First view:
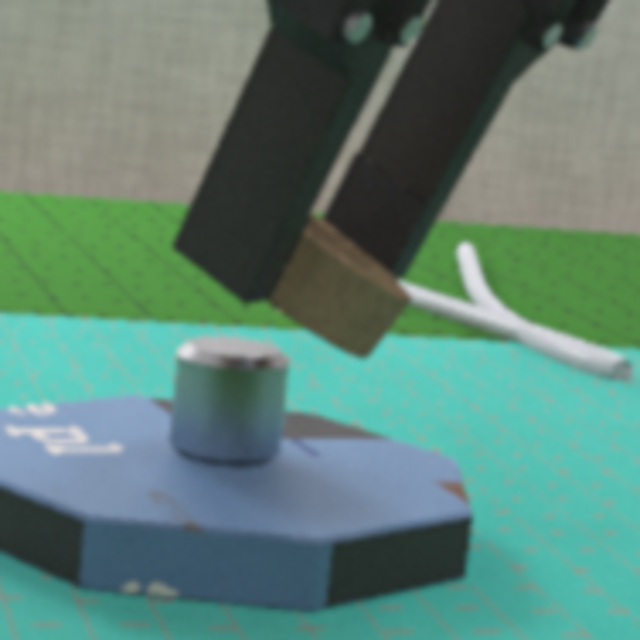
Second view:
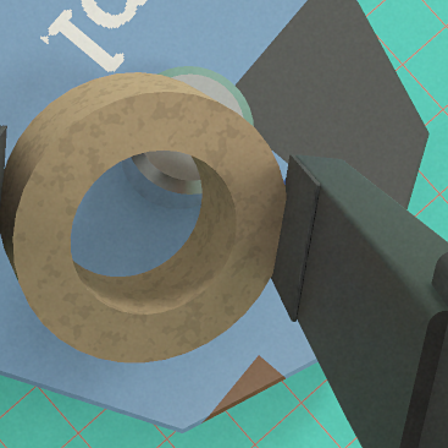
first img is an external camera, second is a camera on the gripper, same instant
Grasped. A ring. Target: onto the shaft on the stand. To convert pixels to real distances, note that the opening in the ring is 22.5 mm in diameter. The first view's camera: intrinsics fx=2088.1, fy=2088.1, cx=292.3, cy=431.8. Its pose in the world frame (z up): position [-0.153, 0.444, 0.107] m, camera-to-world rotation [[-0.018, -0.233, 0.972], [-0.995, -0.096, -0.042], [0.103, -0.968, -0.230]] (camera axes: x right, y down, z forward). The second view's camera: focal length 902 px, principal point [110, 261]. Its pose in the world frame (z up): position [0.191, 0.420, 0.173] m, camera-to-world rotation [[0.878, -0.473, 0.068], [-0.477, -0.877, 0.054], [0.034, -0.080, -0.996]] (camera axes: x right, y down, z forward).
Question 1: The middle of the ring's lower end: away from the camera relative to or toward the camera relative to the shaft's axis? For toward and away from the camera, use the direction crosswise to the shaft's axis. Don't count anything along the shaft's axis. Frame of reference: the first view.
Toward
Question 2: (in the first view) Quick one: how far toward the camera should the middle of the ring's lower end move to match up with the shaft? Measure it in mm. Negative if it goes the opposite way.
-16
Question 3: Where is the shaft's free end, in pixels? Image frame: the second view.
[190, 127]
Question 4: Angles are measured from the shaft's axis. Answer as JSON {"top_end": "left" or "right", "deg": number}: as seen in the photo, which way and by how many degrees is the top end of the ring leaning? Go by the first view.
{"top_end": "right", "deg": 30}
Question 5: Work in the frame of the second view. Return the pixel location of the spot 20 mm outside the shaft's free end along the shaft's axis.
[208, 93]
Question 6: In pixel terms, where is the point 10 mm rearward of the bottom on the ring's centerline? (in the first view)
[316, 249]
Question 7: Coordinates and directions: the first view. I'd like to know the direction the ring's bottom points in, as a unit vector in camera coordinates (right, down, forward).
[-0.59, 0.79, 0.19]
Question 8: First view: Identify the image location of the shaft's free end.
[234, 346]
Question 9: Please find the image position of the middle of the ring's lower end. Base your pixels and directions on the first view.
[282, 295]
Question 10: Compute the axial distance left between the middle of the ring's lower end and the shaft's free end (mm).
13
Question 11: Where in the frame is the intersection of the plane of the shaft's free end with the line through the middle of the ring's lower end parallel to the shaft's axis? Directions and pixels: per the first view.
[274, 368]
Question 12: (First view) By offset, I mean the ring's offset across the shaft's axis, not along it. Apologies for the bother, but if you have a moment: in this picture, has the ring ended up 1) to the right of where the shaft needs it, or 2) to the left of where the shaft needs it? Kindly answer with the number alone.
1
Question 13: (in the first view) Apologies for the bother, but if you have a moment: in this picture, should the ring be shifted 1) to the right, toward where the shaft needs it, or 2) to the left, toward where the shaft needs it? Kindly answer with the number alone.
2
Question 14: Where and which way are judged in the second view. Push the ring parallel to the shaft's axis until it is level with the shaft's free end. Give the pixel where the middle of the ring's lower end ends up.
[123, 215]
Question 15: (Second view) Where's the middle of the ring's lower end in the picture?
[127, 203]
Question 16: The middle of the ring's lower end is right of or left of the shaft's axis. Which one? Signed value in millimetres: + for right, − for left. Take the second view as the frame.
-11
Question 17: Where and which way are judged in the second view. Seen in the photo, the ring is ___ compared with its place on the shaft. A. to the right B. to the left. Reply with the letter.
B
